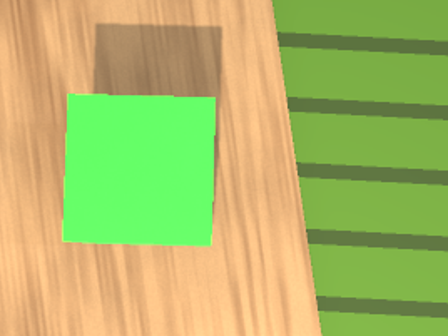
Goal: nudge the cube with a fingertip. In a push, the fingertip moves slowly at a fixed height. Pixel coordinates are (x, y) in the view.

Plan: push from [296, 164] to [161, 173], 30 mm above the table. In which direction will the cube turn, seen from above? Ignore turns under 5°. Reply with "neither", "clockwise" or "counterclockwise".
neither
